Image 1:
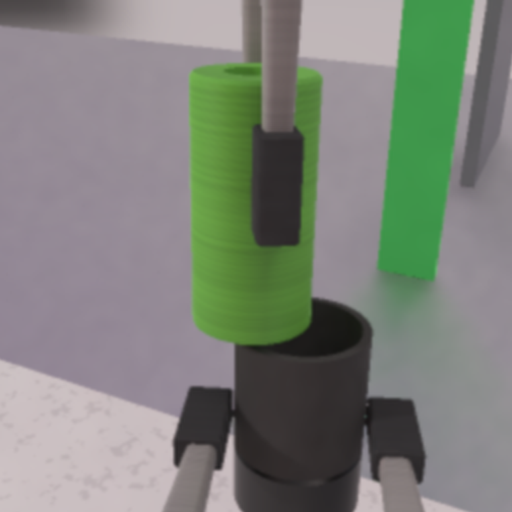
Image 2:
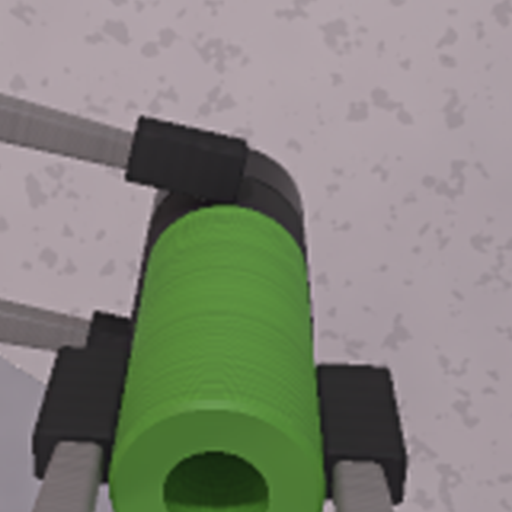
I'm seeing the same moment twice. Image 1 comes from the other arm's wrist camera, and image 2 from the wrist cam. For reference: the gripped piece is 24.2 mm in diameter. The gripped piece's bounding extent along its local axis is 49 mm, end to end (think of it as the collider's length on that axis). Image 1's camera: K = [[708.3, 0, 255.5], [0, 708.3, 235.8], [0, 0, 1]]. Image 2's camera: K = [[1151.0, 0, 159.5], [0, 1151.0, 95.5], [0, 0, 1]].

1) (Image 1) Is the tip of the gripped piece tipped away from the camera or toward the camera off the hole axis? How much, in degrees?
0°
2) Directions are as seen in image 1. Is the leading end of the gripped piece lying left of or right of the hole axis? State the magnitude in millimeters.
left, 11 mm
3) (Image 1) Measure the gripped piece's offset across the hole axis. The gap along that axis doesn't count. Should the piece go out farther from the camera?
Yes
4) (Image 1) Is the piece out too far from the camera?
No
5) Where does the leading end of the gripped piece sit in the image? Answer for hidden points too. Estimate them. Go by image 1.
[251, 315]
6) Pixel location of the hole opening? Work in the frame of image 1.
[303, 326]
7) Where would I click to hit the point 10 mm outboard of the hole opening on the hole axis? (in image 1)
[305, 282]
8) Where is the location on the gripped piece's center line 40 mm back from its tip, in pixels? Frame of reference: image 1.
[255, 122]
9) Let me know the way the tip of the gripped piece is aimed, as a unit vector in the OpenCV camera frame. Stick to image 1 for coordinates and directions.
[-0.02, 0.93, 0.36]
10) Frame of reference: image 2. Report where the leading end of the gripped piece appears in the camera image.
[226, 278]
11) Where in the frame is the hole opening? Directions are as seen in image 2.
[221, 331]
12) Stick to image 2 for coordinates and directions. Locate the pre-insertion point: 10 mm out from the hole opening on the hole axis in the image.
[219, 367]
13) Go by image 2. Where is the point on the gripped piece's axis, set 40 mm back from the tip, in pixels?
[218, 443]
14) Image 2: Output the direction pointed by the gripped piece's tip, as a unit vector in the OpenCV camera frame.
[0.08, -0.34, 0.94]
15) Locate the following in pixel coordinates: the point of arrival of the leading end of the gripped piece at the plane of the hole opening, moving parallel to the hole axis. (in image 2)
[226, 270]
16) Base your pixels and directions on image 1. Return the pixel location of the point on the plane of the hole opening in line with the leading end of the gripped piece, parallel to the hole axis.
[251, 327]
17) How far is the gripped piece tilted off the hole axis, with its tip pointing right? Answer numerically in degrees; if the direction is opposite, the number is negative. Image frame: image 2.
0
